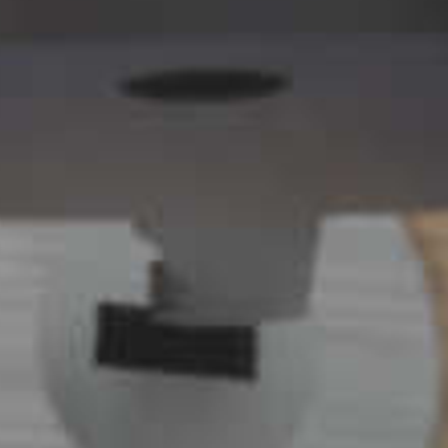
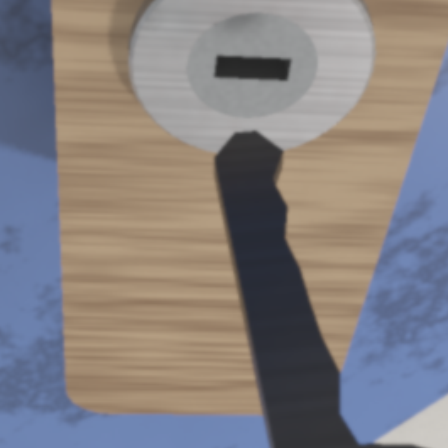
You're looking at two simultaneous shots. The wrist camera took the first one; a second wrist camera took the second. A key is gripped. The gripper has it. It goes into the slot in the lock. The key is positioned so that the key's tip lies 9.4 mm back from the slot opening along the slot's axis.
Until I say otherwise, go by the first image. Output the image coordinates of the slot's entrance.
(175, 341)
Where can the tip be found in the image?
(222, 298)
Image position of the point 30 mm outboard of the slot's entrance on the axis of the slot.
(238, 251)
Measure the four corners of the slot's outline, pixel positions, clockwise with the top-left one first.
(95, 300), (257, 315), (257, 382), (93, 367)
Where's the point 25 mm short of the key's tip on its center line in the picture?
(214, 207)
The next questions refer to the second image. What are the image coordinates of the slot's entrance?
(252, 67)
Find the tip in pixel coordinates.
(245, 139)
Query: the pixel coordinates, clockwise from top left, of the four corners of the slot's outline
(216, 54), (292, 58), (287, 80), (213, 77)
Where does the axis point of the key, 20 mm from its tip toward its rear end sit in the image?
(286, 310)
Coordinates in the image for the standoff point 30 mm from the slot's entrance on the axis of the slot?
(279, 312)
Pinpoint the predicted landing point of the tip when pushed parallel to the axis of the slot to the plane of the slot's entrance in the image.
(238, 74)
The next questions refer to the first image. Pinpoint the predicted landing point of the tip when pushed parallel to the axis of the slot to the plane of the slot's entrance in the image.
(203, 323)
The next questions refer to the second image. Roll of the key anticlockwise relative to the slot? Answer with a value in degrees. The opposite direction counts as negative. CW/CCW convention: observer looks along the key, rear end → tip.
5
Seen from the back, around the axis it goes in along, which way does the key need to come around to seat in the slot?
Clockwise
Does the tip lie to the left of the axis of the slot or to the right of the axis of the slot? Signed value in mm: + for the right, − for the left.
-1.4
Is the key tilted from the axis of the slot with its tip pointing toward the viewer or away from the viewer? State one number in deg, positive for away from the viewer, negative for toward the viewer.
-1
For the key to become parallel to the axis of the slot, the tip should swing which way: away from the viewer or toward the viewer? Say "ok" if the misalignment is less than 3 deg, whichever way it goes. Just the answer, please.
ok
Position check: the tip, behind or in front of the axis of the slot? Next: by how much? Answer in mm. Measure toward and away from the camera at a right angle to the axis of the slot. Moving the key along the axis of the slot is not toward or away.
0.6 mm behind
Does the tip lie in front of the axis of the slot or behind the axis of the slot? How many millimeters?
0.6 mm behind
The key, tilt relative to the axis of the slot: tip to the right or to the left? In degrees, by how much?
6 deg left
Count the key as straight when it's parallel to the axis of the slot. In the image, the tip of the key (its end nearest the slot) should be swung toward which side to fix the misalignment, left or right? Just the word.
right
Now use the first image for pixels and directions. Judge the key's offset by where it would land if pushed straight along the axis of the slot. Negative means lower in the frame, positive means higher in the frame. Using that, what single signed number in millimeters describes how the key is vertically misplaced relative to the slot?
+0.7 mm
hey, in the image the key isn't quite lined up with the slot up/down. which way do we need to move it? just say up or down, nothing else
down
